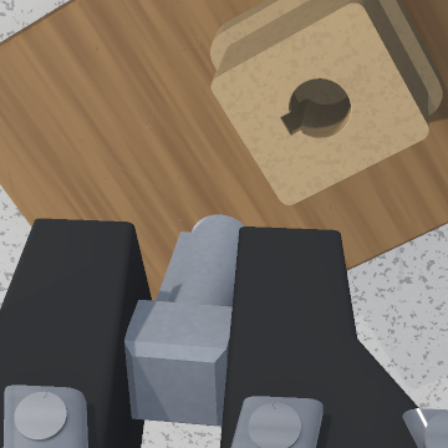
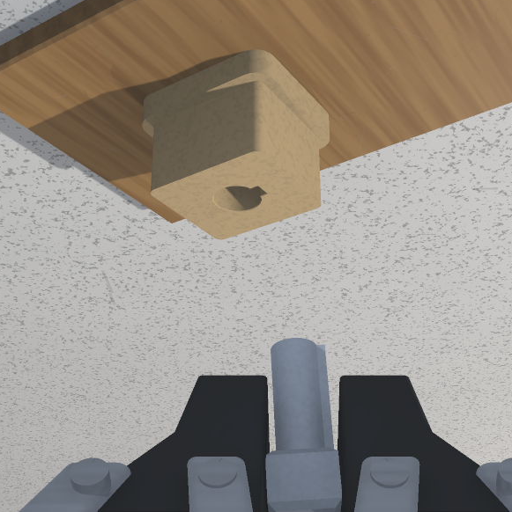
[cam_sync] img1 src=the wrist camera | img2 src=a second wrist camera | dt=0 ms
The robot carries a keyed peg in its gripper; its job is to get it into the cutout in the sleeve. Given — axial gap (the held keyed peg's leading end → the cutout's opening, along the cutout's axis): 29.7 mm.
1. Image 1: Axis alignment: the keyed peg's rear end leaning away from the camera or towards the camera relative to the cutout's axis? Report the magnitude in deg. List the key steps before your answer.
If it were straight, the keyed peg would be seen about 27° from end-on
It's seen about 35° from end-on
Its rear end leans 35 - 27 = 8° away from the camera, so its leading end points towards the camera
So: Away, 8°
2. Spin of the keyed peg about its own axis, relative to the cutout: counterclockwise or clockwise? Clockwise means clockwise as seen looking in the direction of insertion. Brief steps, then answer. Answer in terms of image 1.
Across its leading end, its midline runs from [186, 238] to [257, 244]
Matched to the cutout, that would run from [192, 254] to [252, 227]
So it's rolled about 31° clockwise
So: Clockwise
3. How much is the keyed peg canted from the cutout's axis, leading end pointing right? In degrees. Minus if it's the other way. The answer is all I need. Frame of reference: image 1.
1
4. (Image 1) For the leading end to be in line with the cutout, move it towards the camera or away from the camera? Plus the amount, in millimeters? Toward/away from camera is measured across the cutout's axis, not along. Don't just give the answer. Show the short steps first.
Image 1: leading end at [221, 241], cutout at [320, 108]
Image 2: leading end at [293, 349], cutout at [237, 199]
Let g be the gap along the axis, d the offset away from image 1's camera, and s the offset to the right in image 1
s ≈ -7.8 mm
In image 1 it looks 16.3 mm out along the axis: 0.35 g + 0.93 d + 0.06 s = 16.3
In image 2 it looks 22.3 mm out along the axis: 0.85 g - 0.52 d - 0.07 s = 22.3
Solving: g = 29.8 mm, d = 6.8 mm
So: Towards, 6.8 mm
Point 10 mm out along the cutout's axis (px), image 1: [314, 137]
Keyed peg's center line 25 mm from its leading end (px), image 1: [178, 382]
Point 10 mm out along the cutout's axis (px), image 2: [237, 251]
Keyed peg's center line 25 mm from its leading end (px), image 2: [305, 509]
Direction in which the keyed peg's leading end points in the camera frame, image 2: [-0.07, -0.86, 0.50]
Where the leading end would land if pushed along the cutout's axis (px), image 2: [289, 181]
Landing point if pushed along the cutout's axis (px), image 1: [251, 142]
